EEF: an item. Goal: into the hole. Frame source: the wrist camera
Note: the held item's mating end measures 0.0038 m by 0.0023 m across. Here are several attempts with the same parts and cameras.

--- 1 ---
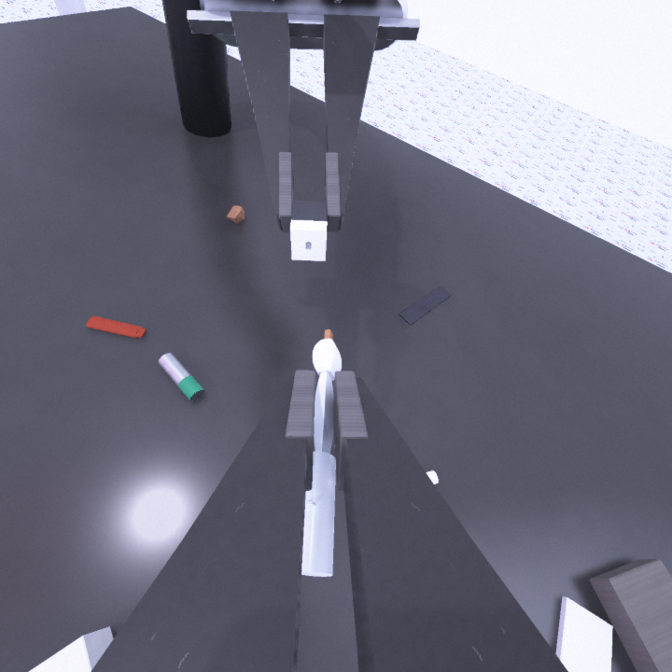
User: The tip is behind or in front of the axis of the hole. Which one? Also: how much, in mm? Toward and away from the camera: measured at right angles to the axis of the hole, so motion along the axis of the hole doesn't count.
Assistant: Behind, 0.1 mm

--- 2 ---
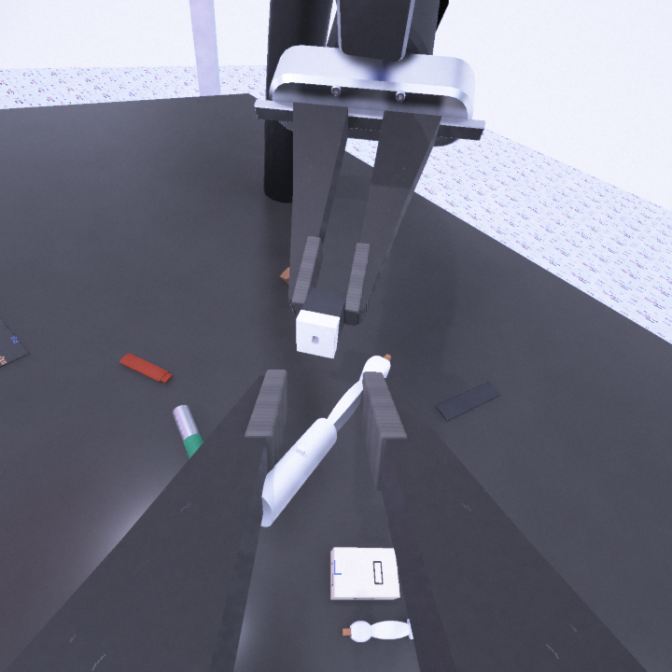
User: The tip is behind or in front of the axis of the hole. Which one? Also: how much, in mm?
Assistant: In front, 5.3 mm
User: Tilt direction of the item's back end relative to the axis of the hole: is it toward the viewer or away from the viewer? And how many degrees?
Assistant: Toward, 10.1°

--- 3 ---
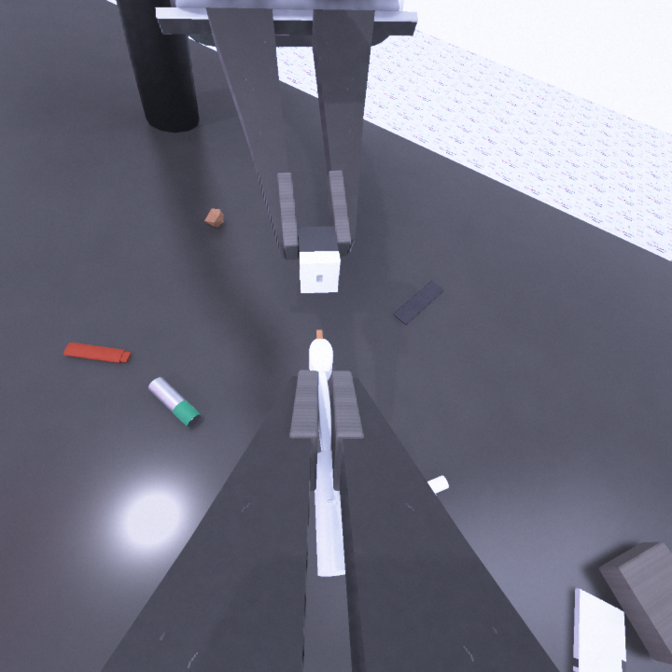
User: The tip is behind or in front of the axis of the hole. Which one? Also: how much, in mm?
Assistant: In front, 0.4 mm
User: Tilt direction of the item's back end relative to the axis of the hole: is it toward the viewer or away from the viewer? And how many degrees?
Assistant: Toward, 3.0°

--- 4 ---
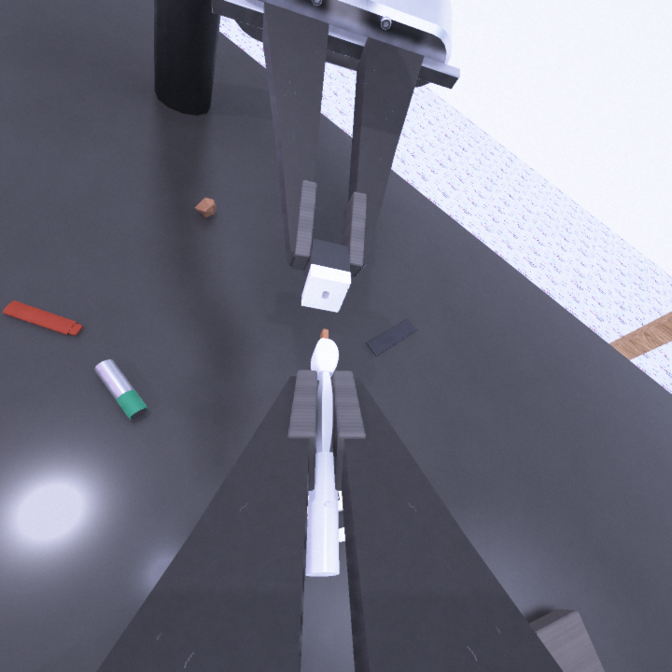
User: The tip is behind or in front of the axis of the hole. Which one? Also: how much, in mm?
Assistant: 0.0 mm
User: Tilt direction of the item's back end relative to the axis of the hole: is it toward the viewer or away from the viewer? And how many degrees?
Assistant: Away, 0.2°

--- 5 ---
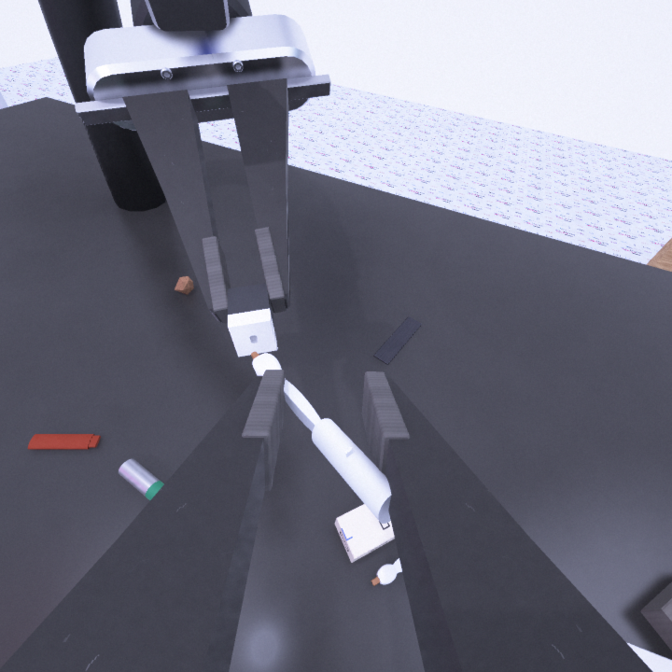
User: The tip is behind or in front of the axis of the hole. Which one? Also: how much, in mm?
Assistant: In front, 1.0 mm
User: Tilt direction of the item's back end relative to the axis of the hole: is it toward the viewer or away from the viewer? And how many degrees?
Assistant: Toward, 15.5°

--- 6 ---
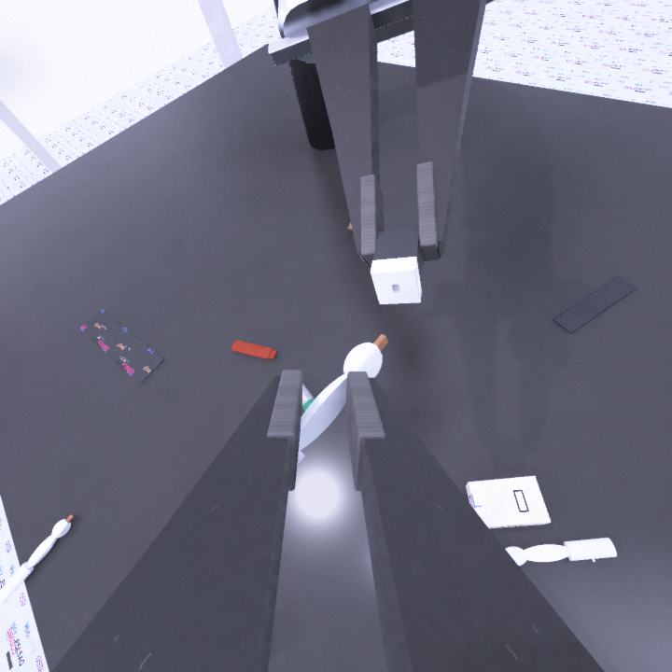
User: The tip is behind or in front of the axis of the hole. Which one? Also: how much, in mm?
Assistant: Behind, 2.9 mm
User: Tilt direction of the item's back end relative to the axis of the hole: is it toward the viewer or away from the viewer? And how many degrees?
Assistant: Away, 8.5°
